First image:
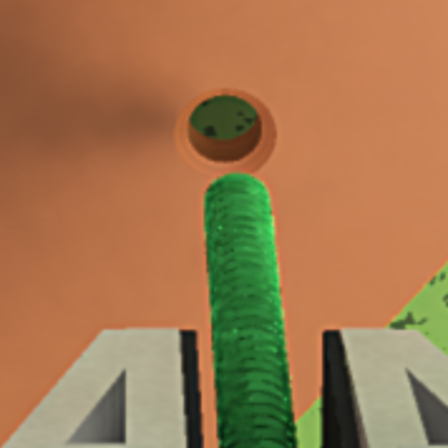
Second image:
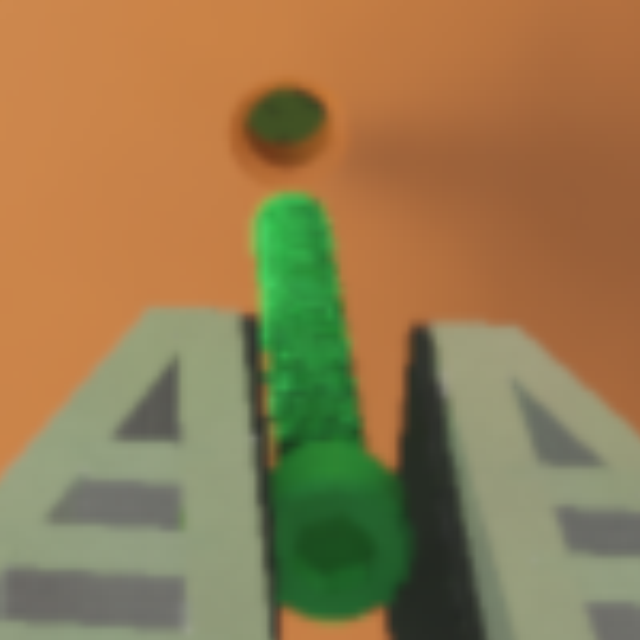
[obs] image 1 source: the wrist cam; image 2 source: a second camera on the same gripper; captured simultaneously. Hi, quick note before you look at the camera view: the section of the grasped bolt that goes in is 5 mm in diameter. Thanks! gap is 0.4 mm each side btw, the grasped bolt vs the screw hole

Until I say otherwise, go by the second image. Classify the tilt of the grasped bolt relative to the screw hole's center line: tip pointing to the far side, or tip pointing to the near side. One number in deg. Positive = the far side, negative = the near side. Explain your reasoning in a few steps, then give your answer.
If it were straight, the grasped bolt would be seen about 26° from end-on
It's seen about 24° from end-on
Its rear end leans 26 - 24 = 2° to the near side, so its tip points to the far side
=> 2
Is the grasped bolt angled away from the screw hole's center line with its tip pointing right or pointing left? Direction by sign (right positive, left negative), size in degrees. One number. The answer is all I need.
0
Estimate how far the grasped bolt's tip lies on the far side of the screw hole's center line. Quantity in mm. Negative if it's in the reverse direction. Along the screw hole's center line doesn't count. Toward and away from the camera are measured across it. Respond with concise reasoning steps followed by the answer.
The second image: tip at [291, 225], screw hole at [289, 134]
The first image: tip at [236, 200], screw hole at [225, 135]
Let g be the gap along the axis, d the offset away from the second image's camera, and s the offset to the right in the second image
s ≈ -0.5 mm
In the second image it looks 5.5 mm out along the axis: 0.4 g + 0.91 d = 5.5
In the first image it looks 4.7 mm out along the axis: 0.46 g - 0.89 d + 0.08 s = 4.7
Solving: g = 11.9 mm, d = 0.8 mm
=> 0.8
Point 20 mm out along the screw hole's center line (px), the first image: [237, 268]
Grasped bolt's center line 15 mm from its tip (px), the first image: [246, 318]
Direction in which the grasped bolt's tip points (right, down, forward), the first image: [0.02, -0.34, 0.94]
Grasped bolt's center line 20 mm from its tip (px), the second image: [311, 375]
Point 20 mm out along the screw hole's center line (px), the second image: [305, 274]
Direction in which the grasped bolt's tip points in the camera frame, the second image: [0.01, -0.19, 0.98]
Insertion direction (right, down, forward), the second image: [0.01, -0.23, 0.97]
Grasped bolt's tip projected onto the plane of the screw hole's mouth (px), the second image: [283, 146]
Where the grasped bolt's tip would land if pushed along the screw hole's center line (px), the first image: [229, 125]
